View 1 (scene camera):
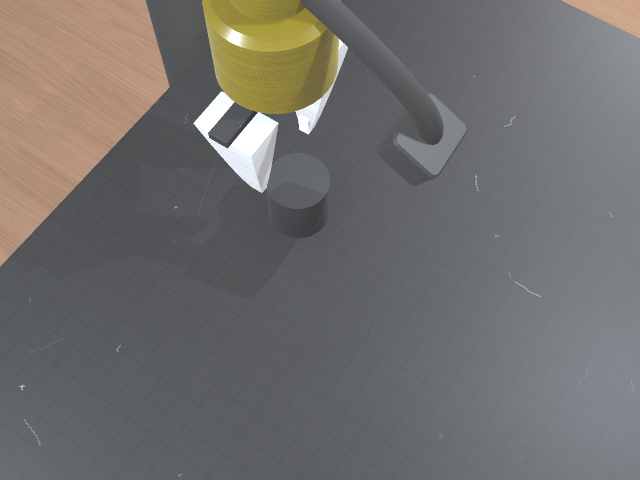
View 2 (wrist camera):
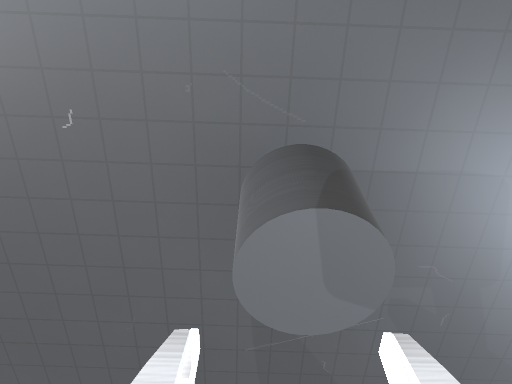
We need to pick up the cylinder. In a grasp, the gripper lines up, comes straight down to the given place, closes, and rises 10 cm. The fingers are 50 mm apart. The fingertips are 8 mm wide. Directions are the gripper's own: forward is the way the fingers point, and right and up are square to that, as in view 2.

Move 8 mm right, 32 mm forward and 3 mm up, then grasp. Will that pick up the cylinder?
Yes

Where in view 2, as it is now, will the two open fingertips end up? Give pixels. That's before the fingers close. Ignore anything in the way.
(234, 257) and (377, 259)

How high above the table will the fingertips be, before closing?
20 mm

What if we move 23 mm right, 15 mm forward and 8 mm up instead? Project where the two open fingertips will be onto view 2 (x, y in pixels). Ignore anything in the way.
(281, 280) and (447, 283)
